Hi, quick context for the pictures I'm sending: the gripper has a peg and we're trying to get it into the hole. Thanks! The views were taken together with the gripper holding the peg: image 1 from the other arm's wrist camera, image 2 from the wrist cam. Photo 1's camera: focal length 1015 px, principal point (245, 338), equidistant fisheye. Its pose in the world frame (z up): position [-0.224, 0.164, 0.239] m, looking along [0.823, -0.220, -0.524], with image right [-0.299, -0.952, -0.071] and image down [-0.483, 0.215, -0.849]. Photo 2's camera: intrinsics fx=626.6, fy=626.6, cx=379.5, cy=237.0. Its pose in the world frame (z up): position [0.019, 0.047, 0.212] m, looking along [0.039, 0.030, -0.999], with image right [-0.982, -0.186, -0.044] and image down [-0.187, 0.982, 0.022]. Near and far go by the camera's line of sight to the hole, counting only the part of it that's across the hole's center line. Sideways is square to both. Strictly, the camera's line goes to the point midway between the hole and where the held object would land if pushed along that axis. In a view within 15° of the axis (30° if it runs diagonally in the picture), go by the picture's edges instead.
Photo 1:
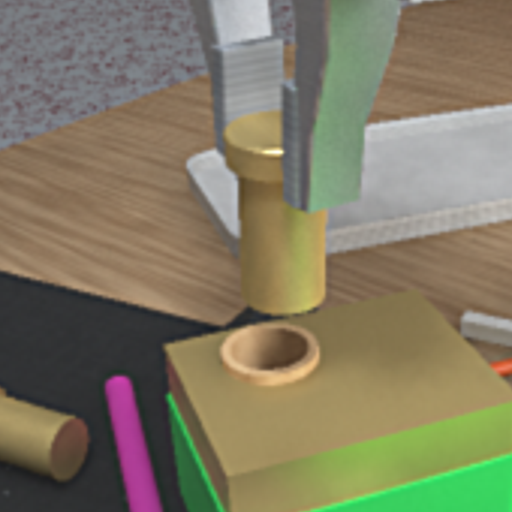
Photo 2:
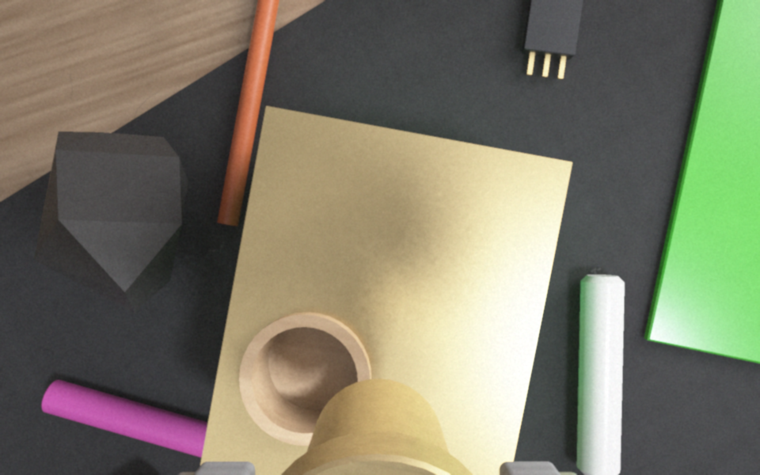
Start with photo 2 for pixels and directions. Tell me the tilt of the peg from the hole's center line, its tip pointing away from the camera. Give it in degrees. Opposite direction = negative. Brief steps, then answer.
Tip at (378, 443)
10 mm back along its center line: (377, 463)
If it were straight, that would be at (375, 464)
The difference has a component of 2.1 px towards the camera
At about 5.88 px/mm, that's 2.1 / 5.88 = 0.4 mm
Its rear end leans asin(0.4 / 10) = 2° that way, so its tip points away from the camera
Answer: 2
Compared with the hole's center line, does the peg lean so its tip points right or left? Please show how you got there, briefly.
Tip at (378, 443)
10 mm back along its center line: (377, 463)
If it were straight, that would be at (375, 464)
The difference has a component of 2.0 px right
At about 5.97 px/mm, that's 2.0 / 5.97 = 0.3 mm
Its rear end leans asin(0.3 / 10) = 2° that way, so its tip points left
Answer: left
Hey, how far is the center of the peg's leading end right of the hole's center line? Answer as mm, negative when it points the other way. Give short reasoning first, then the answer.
Tip at (378, 443), hole at (304, 380)
Gap along the axis ≈ 30.0 mm
Pushed straight in, it lands at (384, 398)
Its miss has a component of 80.9 px right
Scale that way ≈ 4.31 px/mm
Offset = 80.9 / 4.31 = 18.8 mm
Answer: 18.8
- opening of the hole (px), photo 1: (269, 348)
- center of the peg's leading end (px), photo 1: (283, 292)
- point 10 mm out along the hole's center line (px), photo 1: (267, 321)
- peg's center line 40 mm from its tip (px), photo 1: (281, 163)
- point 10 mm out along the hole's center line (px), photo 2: (296, 391)
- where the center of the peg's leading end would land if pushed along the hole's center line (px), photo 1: (288, 379)
